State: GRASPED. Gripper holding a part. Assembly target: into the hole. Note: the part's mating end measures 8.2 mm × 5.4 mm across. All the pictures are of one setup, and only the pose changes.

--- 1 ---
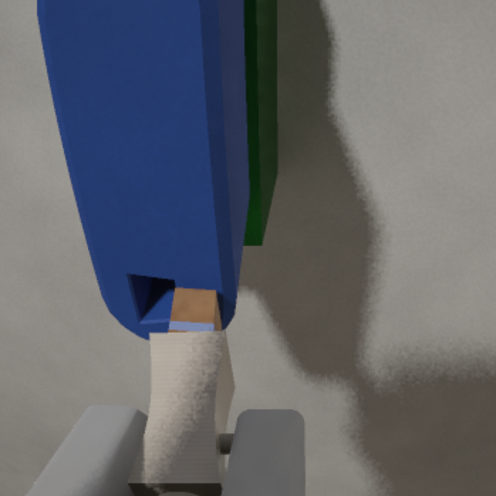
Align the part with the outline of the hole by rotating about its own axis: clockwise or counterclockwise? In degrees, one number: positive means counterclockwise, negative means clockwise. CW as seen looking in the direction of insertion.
-2
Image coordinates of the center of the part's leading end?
x=199, y=307
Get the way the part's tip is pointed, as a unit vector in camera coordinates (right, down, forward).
[-0.06, -0.64, 0.76]

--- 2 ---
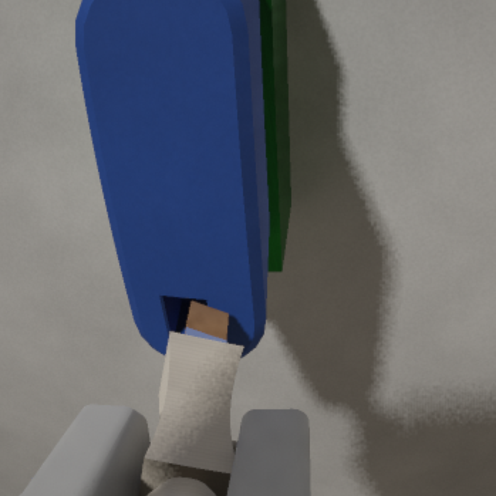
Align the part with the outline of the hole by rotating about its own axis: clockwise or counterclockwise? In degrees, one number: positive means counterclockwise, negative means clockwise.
17
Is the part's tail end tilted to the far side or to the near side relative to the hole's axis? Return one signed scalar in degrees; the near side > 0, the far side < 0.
6
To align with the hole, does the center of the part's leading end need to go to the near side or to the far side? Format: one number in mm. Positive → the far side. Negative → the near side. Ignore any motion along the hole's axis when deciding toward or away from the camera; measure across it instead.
0.7
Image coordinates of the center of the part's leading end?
x=205, y=326
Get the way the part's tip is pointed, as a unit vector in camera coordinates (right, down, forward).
[-0.06, -0.50, 0.86]

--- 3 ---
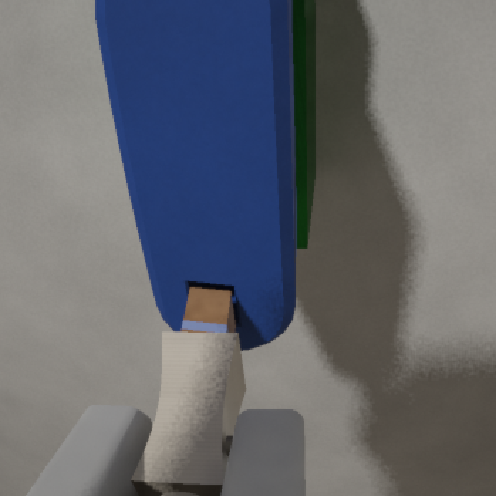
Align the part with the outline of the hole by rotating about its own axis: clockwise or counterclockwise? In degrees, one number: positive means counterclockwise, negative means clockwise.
0
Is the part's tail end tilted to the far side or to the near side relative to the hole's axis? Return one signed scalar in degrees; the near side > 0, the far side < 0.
0
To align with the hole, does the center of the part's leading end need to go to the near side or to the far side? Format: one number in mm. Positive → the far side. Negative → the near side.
0.0
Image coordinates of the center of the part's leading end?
x=214, y=307
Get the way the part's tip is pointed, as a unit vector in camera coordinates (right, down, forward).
[-0.01, -0.64, 0.77]

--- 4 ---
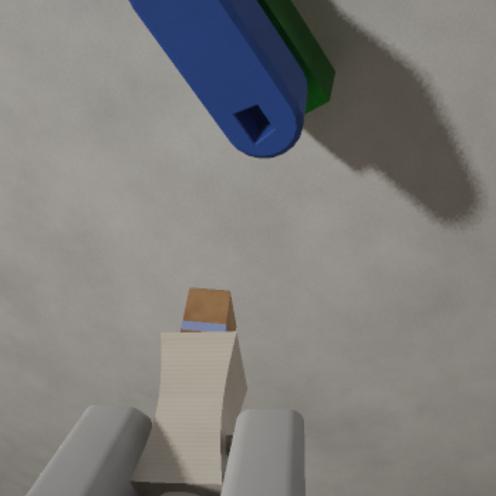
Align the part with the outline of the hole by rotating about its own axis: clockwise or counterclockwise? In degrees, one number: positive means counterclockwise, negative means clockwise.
29
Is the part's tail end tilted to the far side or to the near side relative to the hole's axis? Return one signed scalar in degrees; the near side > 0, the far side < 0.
-3
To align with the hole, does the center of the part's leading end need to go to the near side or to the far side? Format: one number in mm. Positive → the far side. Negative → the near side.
1.8
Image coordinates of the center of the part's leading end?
x=214, y=307
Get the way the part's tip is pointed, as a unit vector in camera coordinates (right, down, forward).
[-0.01, -0.64, 0.77]

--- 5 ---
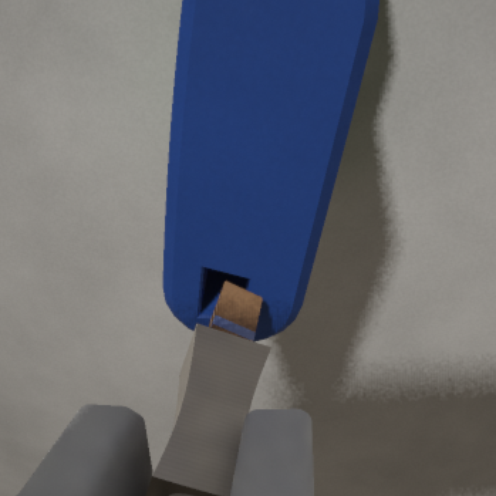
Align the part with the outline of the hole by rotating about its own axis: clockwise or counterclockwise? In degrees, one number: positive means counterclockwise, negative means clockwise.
10
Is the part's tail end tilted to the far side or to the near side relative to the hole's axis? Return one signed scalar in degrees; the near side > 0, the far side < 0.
-3
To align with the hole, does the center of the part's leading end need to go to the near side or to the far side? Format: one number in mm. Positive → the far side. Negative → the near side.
-0.2
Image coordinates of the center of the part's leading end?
x=236, y=305
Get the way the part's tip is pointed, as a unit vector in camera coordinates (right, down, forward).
[0.10, -0.66, 0.75]
